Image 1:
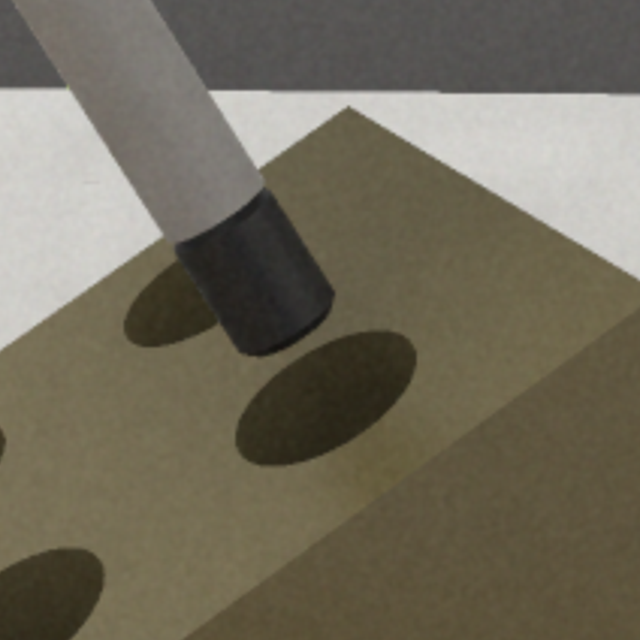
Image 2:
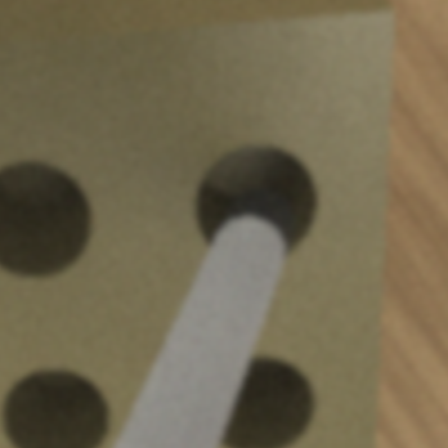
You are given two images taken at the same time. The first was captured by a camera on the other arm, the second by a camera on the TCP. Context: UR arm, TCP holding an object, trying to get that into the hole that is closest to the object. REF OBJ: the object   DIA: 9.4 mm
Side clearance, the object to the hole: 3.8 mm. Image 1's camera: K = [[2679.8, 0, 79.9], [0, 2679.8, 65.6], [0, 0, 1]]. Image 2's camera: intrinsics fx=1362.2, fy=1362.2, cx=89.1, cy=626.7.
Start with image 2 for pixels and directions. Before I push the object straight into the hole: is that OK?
No. Swing the object's tail end 11° right and 2° away from the camera, pivoting on its leading end. Then guide it straight in.
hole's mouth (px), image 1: (325, 397)
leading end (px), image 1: (292, 331)
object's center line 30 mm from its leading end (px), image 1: (98, 26)
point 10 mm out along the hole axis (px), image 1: (267, 304)
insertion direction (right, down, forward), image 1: [0.50, 0.80, 0.33]
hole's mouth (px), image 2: (256, 206)
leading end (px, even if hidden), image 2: (262, 220)
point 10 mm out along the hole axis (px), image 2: (259, 232)
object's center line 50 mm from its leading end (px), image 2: (193, 385)
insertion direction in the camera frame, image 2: [0.05, -0.60, 0.80]
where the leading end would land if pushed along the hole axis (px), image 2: (260, 202)
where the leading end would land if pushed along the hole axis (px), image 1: (332, 395)
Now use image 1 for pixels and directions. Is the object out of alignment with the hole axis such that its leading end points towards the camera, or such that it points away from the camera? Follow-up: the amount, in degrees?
towards, 11°
